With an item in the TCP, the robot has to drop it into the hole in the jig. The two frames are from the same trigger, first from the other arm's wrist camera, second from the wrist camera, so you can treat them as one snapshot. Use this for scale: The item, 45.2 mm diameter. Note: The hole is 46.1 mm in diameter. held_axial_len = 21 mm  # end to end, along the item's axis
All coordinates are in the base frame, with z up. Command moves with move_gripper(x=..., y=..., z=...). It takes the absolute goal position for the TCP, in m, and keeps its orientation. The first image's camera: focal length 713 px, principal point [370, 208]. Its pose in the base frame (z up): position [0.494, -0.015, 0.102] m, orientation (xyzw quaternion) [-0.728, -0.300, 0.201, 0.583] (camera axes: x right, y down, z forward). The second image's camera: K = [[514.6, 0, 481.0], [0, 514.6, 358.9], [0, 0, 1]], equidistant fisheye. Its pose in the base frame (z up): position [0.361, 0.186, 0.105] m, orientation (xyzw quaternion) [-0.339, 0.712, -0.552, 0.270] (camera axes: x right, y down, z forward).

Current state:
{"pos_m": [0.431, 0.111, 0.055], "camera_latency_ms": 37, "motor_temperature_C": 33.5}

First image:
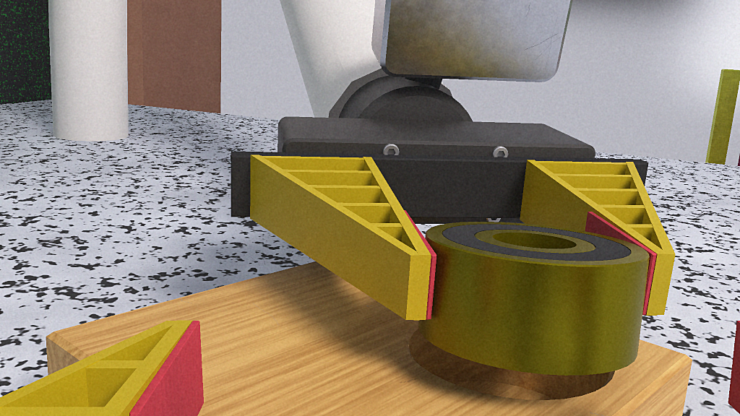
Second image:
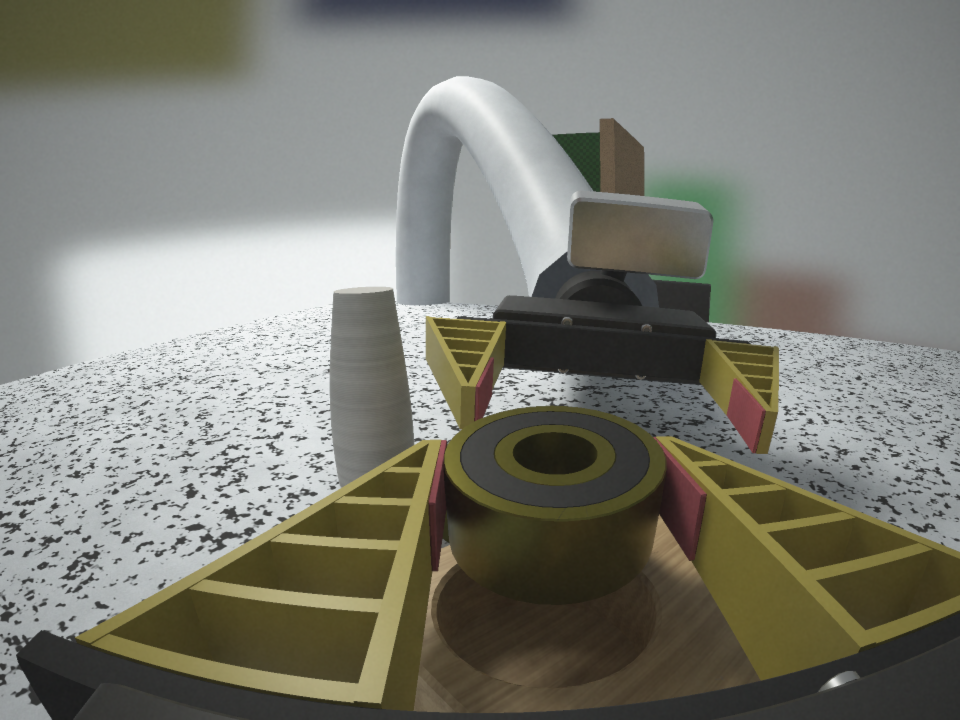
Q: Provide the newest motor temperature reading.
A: 33.5 C

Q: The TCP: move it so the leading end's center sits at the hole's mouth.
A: move_gripper(x=0.422, y=0.121, z=0.046)
